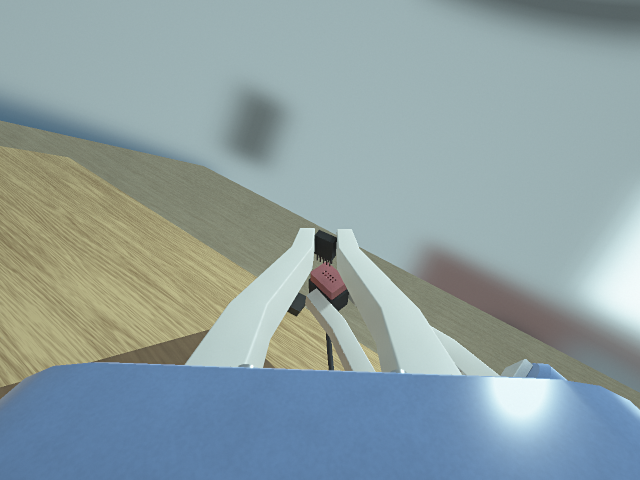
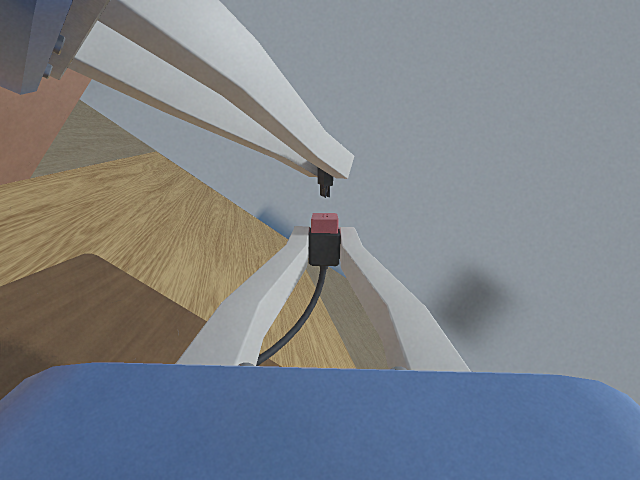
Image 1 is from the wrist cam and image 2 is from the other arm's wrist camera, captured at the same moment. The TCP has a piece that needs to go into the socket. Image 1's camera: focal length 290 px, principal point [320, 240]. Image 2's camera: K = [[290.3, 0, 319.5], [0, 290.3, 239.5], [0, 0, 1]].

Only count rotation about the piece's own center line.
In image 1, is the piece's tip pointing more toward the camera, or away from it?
away

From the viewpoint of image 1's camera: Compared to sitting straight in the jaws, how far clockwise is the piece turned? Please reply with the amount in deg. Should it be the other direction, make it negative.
29
